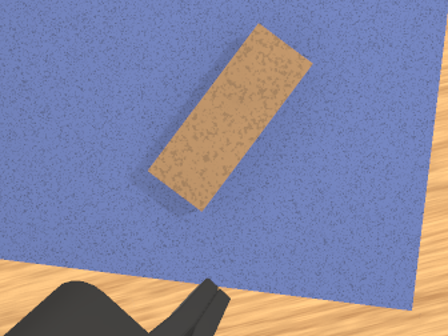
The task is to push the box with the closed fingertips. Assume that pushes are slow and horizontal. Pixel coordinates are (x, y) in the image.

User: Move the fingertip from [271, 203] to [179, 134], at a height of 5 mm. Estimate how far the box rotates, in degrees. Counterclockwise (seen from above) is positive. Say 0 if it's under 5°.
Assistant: -43

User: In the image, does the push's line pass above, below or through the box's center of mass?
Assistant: Below it

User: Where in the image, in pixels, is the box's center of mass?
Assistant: [231, 117]

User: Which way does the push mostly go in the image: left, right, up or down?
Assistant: left
